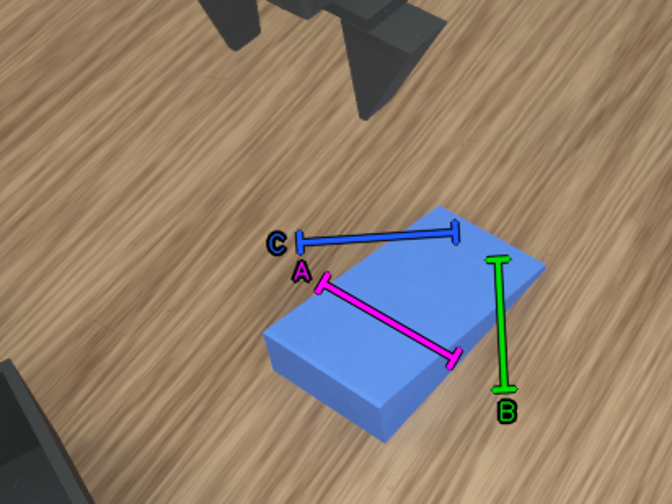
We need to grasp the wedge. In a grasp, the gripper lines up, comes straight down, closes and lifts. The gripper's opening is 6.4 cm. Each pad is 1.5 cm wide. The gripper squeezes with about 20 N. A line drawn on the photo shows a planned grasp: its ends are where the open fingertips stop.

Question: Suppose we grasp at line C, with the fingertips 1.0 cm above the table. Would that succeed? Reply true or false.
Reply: false
